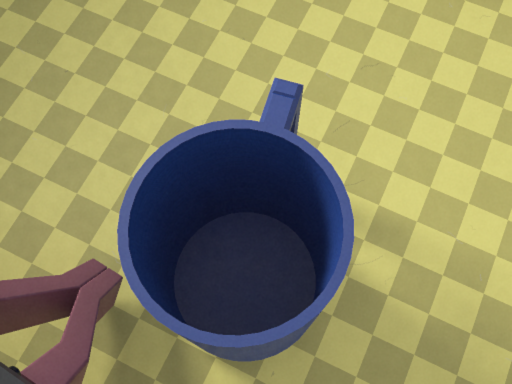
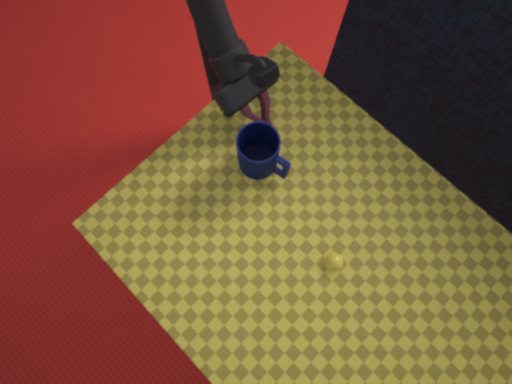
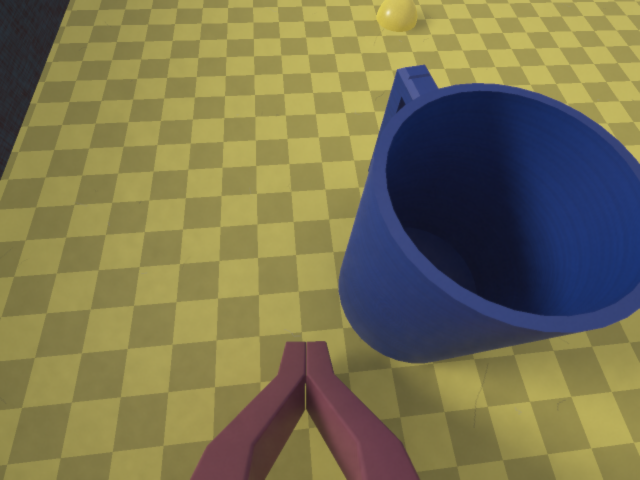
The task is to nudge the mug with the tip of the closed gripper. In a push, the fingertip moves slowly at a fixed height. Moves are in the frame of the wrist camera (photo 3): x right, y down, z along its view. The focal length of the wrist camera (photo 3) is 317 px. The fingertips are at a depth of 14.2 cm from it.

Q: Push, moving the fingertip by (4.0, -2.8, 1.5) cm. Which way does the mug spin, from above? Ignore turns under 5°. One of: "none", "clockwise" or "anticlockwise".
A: none

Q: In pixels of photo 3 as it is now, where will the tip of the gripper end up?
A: (387, 290)
